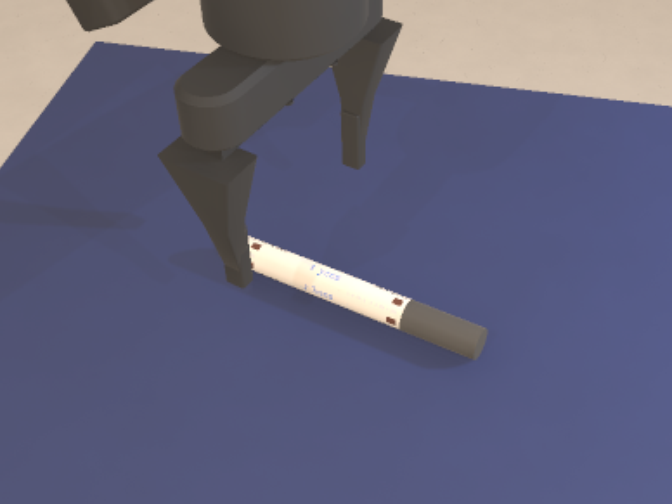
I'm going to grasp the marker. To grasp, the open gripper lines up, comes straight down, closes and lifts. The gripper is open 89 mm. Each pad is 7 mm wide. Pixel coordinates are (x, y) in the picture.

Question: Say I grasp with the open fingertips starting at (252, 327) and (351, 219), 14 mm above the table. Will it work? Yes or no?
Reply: No
